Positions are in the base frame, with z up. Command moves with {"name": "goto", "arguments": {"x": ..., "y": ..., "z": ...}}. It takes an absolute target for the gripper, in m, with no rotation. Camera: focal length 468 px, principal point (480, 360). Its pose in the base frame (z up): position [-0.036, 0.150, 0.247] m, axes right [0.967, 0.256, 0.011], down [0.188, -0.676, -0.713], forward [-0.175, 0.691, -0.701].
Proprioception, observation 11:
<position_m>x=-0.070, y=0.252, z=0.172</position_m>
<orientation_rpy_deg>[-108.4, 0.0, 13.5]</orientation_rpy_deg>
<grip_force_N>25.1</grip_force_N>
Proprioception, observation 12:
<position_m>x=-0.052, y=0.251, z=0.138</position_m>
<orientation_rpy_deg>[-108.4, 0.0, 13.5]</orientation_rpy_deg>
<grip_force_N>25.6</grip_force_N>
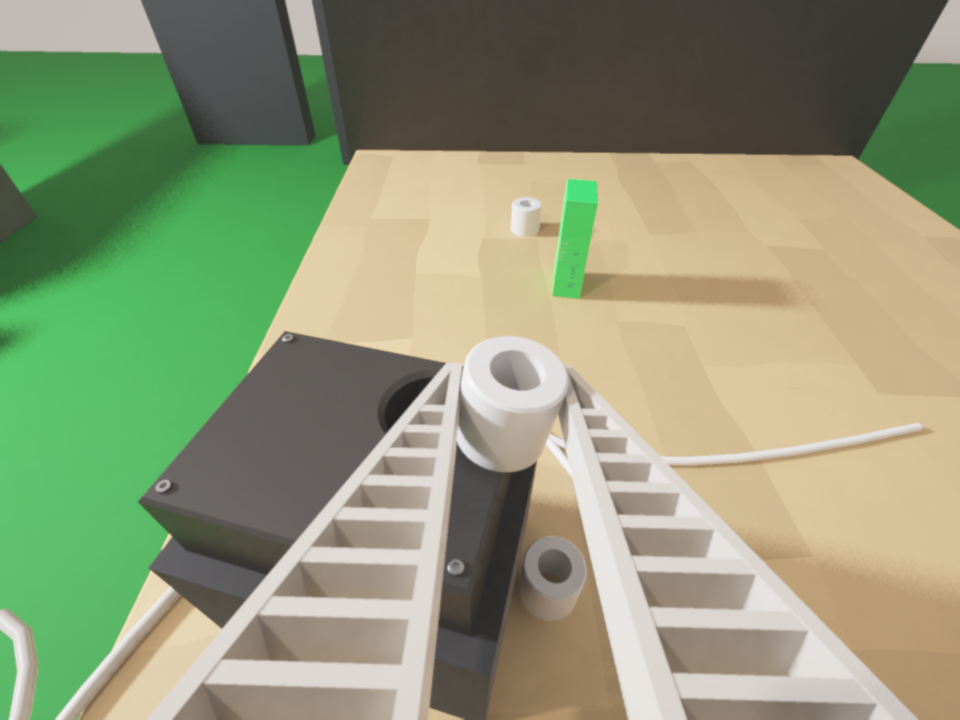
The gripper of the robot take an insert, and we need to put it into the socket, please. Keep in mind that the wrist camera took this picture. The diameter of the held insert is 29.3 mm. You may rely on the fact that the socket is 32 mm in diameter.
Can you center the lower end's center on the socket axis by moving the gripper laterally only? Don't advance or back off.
{"name": "goto", "arguments": {"x": -0.078, "y": 0.257, "z": 0.138}}
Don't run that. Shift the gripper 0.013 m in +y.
{"name": "goto", "arguments": {"x": -0.052, "y": 0.264, "z": 0.138}}
